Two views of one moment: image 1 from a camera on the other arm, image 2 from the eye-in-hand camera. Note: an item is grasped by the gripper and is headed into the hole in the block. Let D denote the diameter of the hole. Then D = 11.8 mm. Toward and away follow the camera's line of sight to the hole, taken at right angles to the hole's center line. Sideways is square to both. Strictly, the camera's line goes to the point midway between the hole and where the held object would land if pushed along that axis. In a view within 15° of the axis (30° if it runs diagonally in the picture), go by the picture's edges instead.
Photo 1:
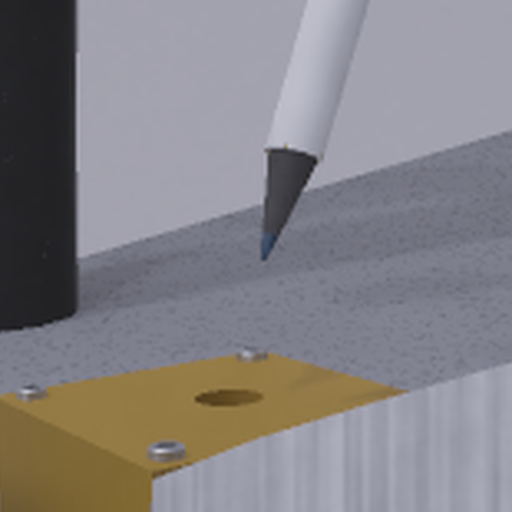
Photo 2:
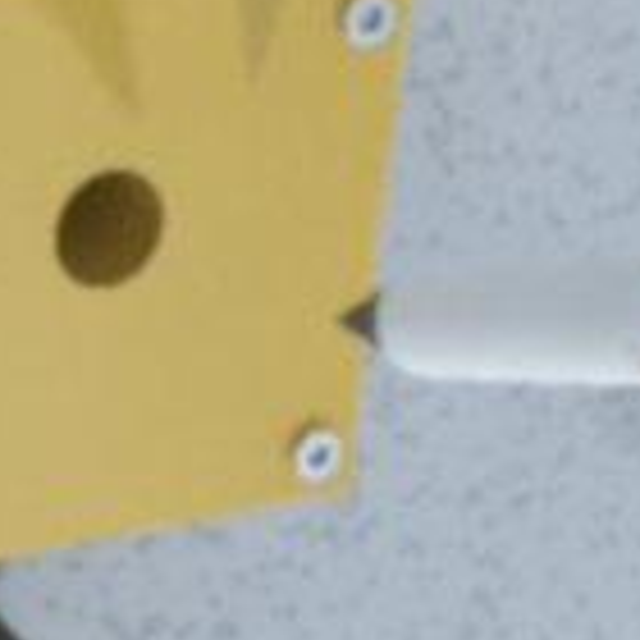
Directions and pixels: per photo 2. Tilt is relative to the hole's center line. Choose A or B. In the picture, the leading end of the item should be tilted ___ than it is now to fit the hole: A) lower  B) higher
B

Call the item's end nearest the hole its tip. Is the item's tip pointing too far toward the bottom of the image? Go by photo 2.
Yes

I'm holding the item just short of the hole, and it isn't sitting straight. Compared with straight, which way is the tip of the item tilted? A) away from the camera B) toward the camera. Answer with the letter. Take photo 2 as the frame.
A

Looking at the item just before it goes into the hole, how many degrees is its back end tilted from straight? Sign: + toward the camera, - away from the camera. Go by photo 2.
+19°

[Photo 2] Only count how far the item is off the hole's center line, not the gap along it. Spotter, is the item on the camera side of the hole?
No
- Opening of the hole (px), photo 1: [228, 397]
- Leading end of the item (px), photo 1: [263, 260]
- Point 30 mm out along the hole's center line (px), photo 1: [230, 215]
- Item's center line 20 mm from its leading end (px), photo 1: [300, 130]
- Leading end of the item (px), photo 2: [339, 320]
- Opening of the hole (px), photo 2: [109, 229]
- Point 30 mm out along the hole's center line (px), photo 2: [269, 353]
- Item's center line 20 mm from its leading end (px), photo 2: [448, 320]
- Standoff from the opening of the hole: 24.1 mm
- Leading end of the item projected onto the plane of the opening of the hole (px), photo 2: [208, 225]
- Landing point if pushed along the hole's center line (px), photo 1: [260, 410]

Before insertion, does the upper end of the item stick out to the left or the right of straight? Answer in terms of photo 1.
right

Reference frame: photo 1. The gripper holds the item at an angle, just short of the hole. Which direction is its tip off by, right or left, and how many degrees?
Left, 15 degrees
